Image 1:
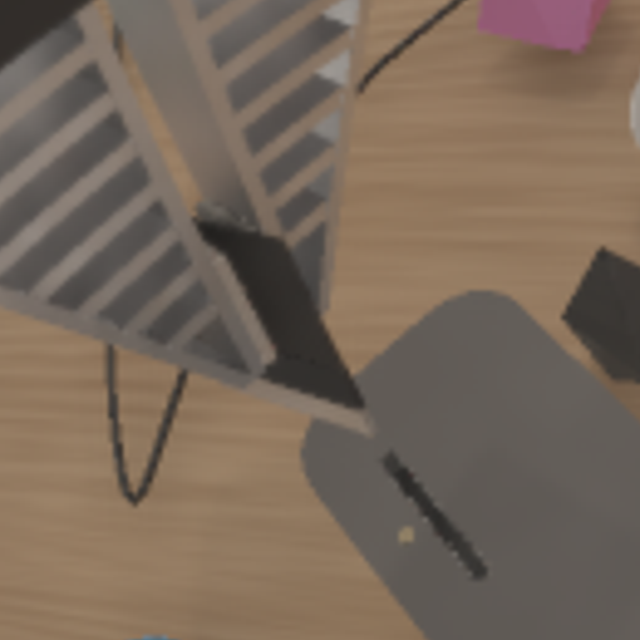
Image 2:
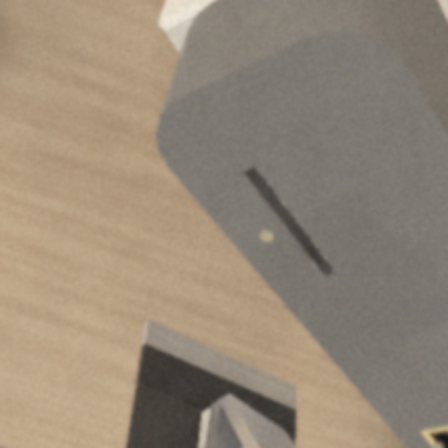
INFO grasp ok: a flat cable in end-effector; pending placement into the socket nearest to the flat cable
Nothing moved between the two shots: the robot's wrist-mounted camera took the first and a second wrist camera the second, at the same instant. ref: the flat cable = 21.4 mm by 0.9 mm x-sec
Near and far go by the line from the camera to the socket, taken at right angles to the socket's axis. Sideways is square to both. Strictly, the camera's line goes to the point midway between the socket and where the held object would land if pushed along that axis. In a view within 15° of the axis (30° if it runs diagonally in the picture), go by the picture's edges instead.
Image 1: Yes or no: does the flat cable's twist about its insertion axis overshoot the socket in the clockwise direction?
No

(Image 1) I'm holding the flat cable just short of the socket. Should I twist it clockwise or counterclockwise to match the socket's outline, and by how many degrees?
Clockwise, 26 degrees.

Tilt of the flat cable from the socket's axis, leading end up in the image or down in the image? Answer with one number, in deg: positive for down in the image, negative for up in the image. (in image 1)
10

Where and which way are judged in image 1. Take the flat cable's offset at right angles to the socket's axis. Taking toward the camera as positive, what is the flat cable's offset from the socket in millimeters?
-5 mm

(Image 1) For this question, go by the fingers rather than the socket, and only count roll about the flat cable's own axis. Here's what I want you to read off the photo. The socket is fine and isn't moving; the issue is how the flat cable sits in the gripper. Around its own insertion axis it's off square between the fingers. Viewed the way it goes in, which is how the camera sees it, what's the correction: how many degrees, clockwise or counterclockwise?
13 degrees clockwise

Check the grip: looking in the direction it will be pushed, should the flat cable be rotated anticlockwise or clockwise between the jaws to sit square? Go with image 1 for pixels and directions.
It should be rotated clockwise between the jaws.
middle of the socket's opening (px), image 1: (432, 513)
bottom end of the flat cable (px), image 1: (296, 406)
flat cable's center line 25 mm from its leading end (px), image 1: (205, 235)
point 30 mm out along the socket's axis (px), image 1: (315, 386)
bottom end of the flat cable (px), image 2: (223, 355)
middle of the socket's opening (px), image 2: (291, 226)
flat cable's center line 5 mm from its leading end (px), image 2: (220, 385)
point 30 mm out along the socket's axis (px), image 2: (256, 404)
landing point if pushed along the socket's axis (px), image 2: (256, 212)
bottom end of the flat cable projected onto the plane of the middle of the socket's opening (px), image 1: (394, 507)
